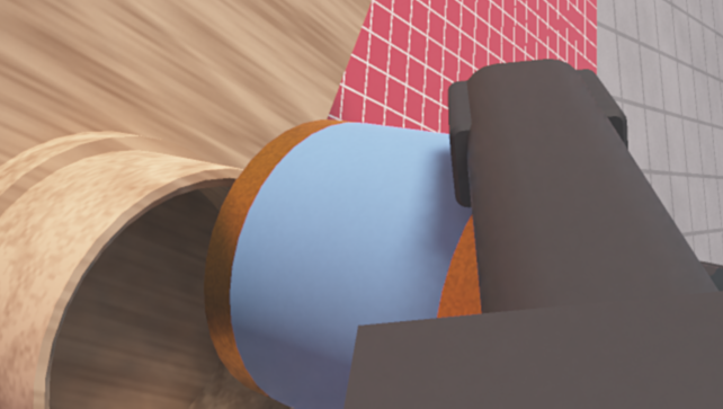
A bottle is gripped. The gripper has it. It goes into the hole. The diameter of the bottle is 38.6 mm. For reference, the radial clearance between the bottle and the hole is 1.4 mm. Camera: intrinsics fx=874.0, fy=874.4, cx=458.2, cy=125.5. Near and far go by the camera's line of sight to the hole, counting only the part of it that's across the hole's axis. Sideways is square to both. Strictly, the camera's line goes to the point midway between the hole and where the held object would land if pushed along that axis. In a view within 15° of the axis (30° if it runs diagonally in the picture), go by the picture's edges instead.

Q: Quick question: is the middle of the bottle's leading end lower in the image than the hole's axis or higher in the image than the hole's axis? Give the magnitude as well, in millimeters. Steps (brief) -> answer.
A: Leading end at [307, 254], hole at [209, 348]
Gap along the axis ≈ 1.1 mm
Pushed straight in, it lands at [301, 253]
Its miss has a component of 117.7 px up in the image
Scale that way ≈ 7.7 px/mm
Offset = 117.7 / 7.7 = 15.3 mm
=> 15.3 mm higher
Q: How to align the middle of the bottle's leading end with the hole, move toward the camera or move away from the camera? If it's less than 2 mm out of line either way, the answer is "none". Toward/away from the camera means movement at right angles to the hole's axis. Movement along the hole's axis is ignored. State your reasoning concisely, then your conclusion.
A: Leading end at [307, 254], hole at [209, 348]
Gap along the axis ≈ 1.1 mm
Pushed straight in, it lands at [301, 253]
Its miss has a component of 54.2 px away from the camera
Scale that way ≈ 5.35 px/mm
Offset = 54.2 / 5.35 = 10.1 mm
=> toward
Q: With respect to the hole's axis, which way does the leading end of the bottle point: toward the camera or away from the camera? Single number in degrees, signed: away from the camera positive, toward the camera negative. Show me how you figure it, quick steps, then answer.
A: Leading end at [307, 254]
20 mm back along its center line: [419, 283]
If it were straight, that would be at [419, 283]
The difference has a component of 0.0 px away from the camera
At about 4.63 px/mm, that's 0.0 / 4.63 = 0.0 mm
Its rear end leans asin(0.0 / 20) = 0° that way
=> 0
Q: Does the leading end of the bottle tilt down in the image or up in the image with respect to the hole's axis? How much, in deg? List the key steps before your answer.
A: Leading end at [307, 254]
20 mm back along its center line: [419, 283]
If it were straight, that would be at [419, 283]
The difference has a component of 0.0 px down in the image
At about 7.99 px/mm, that's 0.0 / 7.99 = 0.0 mm
Its rear end leans asin(0.0 / 20) = 0° that way
=> 0°
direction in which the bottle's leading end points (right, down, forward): [-0.81, -0.10, 0.58]
